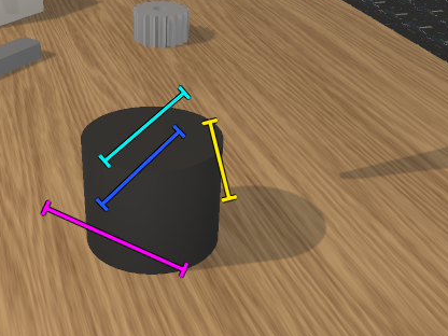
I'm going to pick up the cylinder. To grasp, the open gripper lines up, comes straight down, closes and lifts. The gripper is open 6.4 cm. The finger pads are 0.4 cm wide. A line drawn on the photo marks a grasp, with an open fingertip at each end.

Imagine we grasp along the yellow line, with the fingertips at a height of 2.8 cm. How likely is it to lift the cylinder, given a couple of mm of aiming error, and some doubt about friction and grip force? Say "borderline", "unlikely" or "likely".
unlikely
